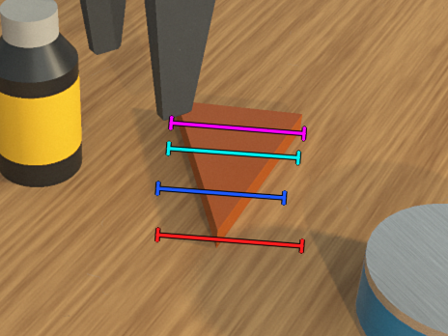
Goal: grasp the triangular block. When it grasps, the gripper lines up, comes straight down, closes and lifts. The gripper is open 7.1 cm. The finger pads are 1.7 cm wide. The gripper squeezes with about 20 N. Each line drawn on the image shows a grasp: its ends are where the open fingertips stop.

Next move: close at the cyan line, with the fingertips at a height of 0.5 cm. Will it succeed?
Yes
